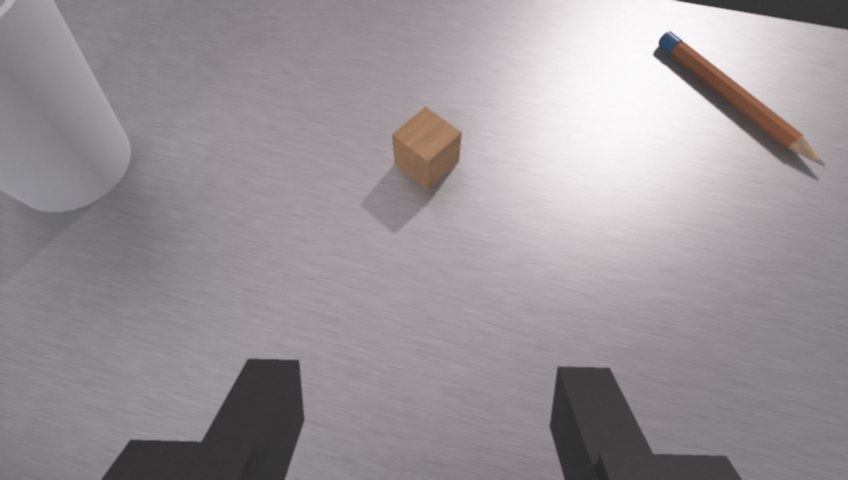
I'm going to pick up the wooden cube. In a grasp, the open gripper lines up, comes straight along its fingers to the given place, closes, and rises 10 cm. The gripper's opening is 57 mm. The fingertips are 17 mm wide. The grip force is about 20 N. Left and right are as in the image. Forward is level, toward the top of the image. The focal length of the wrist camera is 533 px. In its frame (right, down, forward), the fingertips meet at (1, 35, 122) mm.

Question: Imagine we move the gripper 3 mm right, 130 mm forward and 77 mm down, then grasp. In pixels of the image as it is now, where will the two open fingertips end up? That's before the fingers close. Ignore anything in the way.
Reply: (371, 143) and (493, 145)

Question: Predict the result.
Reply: It's held firmly, and lifts cleanly.

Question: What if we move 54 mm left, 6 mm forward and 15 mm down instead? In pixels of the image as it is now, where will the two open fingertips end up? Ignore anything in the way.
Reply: (106, 379) and (326, 385)

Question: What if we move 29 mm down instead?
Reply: (324, 412) and (530, 417)
